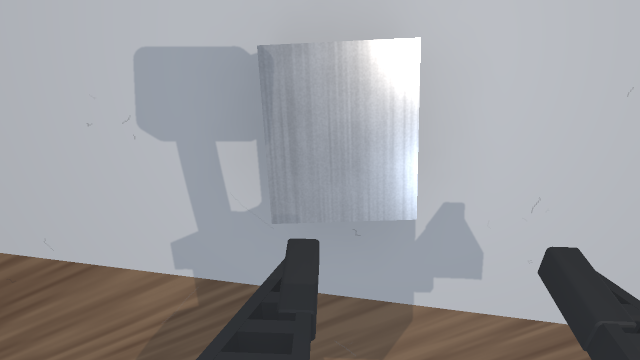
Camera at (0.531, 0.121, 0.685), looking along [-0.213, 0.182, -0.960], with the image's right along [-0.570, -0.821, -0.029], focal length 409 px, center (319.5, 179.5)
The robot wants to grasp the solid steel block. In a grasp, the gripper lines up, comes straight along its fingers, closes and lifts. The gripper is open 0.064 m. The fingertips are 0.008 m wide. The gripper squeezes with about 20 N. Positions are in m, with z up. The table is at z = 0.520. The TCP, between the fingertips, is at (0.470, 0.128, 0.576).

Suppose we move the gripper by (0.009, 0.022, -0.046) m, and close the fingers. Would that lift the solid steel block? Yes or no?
No

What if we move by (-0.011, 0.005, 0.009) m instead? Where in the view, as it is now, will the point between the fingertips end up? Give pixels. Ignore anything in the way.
(440, 311)

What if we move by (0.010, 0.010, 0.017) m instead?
(391, 275)
